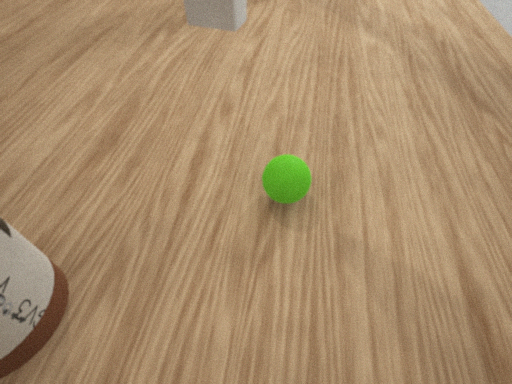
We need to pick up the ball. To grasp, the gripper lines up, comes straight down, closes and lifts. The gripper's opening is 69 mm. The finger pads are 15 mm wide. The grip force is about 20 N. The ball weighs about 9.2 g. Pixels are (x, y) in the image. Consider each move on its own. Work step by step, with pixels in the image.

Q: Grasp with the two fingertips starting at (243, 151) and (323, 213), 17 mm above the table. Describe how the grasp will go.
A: Way in: clear.
The fingers overlap it by 13 mm from their tips.
Width at the pads: 29 mm
Once gripped, the pads press on it about 10° from head-on.
Weight: about 9.2 g
Center of mass: (286, 179), 5 mm horizontally from the middle of where it's gripped
The pads can hold that.
Answer: It's held firmly, and lifts cleanly.

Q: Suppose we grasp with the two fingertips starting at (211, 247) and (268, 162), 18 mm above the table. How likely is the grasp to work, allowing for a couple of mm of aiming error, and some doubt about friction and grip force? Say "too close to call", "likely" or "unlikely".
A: Way in: a finger hits the ball at (280, 155).
Answer: unlikely

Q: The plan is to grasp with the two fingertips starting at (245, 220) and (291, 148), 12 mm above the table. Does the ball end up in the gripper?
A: Way in: clear.
The fingers overlap it by 18 mm from their tips.
Width at the pads: 29 mm
Once gripped, the pads press on it about 10° from head-on.
Weight: about 9.2 g
Center of mass: (286, 179), 9 mm horizontally from the middle of where it's gripped
The pads can hold that.
Answer: Yes
